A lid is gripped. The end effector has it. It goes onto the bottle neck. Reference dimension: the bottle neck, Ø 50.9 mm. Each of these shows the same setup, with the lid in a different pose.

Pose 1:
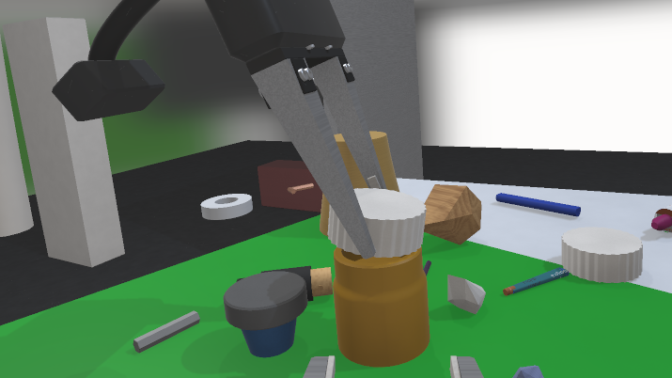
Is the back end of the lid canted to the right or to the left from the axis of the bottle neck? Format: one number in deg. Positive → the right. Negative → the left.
9
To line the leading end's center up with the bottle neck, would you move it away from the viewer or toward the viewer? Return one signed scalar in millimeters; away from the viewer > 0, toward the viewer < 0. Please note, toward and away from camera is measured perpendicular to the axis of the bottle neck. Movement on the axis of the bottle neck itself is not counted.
-3
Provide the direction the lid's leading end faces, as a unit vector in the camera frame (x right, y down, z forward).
[-0.09, 0.97, 0.20]

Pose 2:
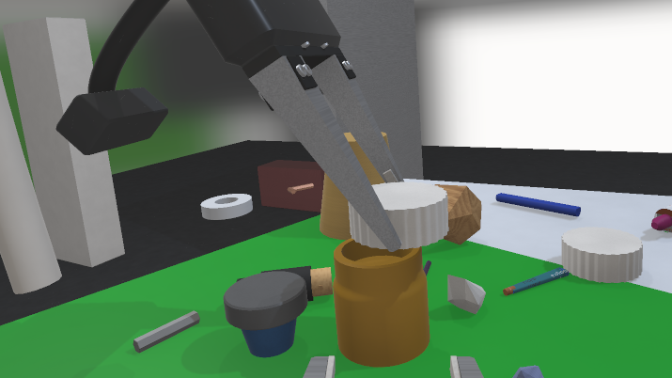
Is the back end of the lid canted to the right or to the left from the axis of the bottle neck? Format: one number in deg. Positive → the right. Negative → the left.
1
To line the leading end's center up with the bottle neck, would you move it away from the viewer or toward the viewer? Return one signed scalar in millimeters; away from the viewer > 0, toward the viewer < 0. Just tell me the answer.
5
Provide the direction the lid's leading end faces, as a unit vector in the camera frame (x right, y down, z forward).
[0.05, 0.98, 0.18]
